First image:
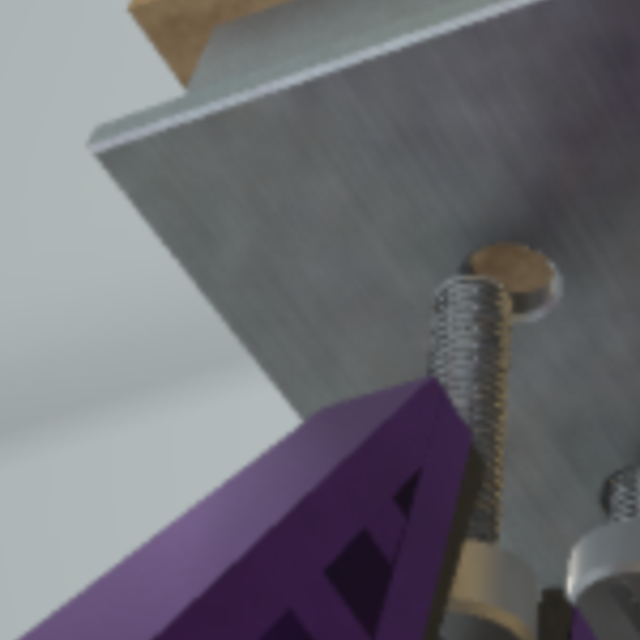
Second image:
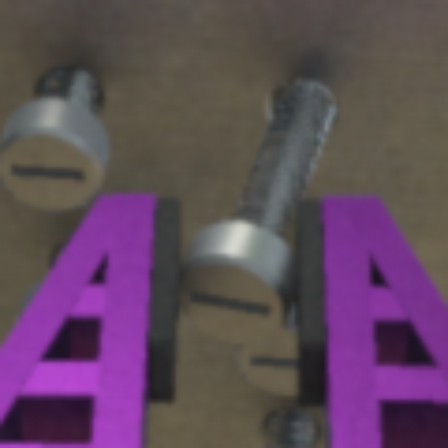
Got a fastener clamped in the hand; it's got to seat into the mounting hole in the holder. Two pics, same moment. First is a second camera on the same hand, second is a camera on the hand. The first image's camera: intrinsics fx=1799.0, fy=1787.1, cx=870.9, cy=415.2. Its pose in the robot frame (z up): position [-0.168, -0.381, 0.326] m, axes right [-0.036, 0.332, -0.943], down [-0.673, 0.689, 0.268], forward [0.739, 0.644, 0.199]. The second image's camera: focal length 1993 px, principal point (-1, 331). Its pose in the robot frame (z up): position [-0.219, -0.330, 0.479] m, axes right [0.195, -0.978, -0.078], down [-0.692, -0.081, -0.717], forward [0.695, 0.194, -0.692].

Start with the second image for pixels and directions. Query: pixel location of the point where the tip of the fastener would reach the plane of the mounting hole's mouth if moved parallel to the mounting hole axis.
(310, 91)
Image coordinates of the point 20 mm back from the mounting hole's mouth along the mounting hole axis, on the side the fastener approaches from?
(280, 258)
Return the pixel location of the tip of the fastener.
(308, 102)
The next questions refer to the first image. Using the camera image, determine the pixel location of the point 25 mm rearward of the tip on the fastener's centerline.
(448, 629)
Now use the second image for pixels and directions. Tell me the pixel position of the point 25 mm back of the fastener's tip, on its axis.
(234, 290)
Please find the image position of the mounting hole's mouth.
(302, 108)
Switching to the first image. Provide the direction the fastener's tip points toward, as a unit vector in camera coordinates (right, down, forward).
[-0.09, -0.77, 0.64]
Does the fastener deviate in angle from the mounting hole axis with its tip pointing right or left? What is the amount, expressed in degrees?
Left, 5°
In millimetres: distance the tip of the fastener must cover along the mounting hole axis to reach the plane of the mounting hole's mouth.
1.5 mm
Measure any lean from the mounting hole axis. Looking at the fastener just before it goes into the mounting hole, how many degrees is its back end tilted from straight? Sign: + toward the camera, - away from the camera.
-7°
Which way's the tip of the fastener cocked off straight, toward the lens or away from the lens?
Toward
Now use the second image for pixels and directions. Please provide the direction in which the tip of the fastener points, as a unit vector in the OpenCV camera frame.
[0.34, -0.67, 0.66]
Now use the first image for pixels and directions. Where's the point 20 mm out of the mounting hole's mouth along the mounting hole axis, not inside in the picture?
(469, 503)
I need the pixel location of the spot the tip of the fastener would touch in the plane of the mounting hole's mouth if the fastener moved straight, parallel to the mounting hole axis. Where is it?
(477, 284)
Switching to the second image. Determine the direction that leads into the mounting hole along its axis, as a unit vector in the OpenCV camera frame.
[0.20, -0.69, 0.69]
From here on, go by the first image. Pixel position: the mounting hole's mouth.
(509, 283)
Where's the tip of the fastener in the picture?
(474, 299)
